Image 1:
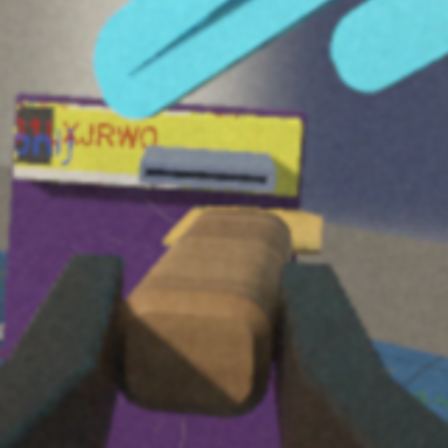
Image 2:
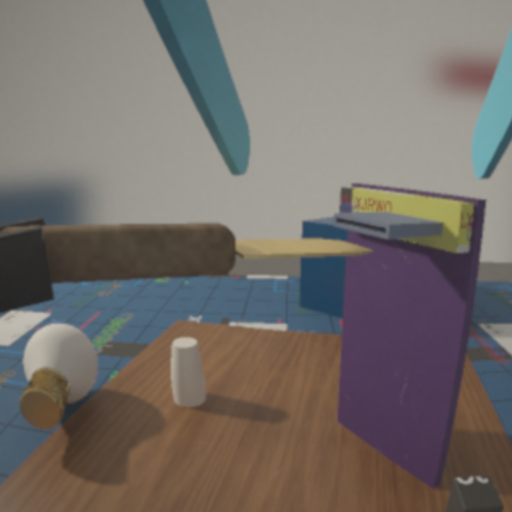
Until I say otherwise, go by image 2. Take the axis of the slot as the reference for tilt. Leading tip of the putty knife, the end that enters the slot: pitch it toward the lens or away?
Away
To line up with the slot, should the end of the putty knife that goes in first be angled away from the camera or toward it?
away
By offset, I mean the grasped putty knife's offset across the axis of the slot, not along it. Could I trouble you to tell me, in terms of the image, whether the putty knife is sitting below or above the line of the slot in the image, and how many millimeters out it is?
Below, 7 mm
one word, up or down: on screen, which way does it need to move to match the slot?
up
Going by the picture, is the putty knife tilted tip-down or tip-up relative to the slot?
tip-down
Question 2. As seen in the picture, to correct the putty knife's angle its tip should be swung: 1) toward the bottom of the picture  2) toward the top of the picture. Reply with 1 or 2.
2
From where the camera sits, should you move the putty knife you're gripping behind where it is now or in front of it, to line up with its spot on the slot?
Behind
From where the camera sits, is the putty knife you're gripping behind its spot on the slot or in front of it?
In front
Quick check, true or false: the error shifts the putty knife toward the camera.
True
